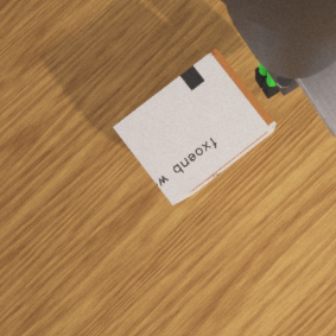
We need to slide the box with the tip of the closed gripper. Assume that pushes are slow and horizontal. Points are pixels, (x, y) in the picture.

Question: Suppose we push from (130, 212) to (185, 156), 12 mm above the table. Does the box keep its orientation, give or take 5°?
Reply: Yes.
